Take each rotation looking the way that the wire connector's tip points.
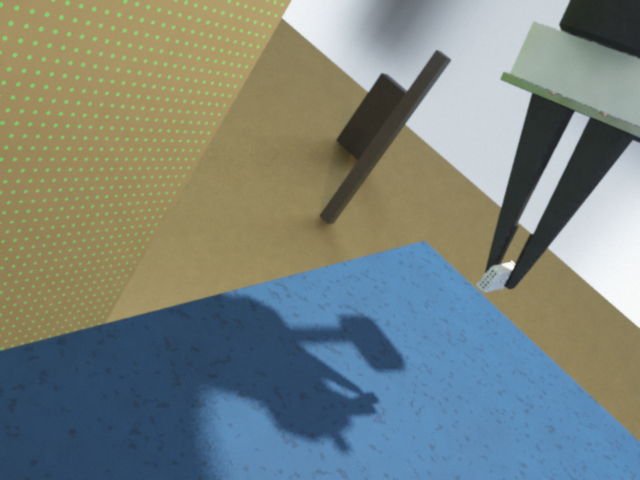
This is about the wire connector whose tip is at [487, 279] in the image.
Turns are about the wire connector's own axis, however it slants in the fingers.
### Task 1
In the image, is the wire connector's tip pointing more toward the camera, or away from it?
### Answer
toward
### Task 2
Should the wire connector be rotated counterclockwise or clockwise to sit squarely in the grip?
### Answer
clockwise
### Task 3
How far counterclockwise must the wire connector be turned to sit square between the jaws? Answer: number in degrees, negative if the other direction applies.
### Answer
-14
